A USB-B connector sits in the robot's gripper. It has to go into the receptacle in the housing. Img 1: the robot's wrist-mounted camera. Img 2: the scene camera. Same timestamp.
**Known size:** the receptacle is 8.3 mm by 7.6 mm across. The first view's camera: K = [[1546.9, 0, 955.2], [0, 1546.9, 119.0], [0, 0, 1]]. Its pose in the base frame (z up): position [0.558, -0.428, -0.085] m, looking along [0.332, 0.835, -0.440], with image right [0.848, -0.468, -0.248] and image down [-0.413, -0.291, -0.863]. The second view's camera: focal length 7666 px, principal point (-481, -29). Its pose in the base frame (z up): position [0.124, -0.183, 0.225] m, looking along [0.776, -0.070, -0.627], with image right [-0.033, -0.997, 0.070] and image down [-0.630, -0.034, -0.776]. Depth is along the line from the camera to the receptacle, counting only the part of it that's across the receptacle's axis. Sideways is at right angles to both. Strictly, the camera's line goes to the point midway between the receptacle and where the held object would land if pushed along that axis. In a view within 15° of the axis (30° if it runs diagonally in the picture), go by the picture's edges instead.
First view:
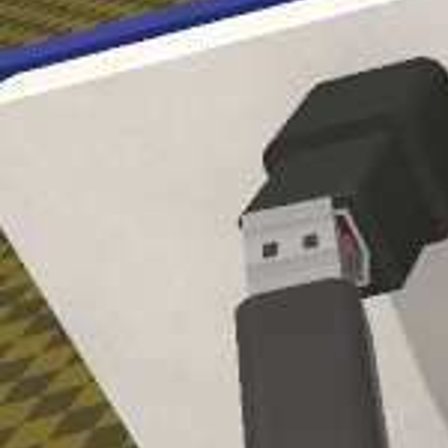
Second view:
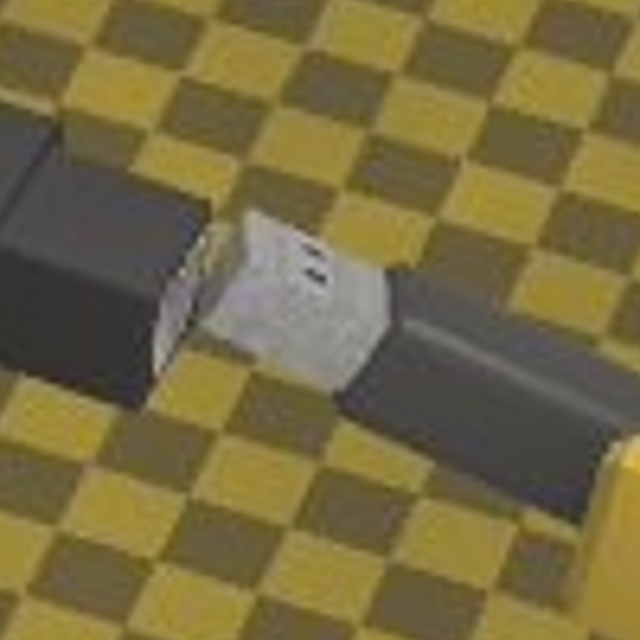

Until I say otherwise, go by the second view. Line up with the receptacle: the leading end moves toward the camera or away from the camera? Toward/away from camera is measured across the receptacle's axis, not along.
away
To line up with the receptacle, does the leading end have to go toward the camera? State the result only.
no
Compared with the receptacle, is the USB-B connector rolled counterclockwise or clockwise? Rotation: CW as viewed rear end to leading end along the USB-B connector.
clockwise
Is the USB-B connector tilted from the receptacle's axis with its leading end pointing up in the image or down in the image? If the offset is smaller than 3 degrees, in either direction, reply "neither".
up
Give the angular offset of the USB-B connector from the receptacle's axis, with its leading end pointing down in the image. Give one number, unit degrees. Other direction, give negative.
-6
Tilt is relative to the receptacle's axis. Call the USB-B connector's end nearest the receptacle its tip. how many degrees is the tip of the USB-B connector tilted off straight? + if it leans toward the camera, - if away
+25°
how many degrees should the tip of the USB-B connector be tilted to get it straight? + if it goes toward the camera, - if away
-25°
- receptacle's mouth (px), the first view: (320, 255)
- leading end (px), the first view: (294, 230)
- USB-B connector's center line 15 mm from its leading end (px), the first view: (307, 345)
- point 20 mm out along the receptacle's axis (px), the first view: (246, 373)
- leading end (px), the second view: (222, 270)
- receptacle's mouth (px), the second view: (177, 308)
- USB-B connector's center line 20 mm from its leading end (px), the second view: (460, 381)
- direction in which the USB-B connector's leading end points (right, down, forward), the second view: [-0.90, -0.42, -0.15]
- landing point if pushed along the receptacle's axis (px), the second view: (186, 258)
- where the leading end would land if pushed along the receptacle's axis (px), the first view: (304, 215)
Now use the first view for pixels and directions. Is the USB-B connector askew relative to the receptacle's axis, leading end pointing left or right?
left
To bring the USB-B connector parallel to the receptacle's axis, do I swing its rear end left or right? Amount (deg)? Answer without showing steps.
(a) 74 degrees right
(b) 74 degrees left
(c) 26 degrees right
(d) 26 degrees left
d
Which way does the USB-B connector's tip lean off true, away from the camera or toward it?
Toward
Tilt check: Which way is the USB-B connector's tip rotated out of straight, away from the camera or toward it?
The tip is rotated 2° toward the camera.
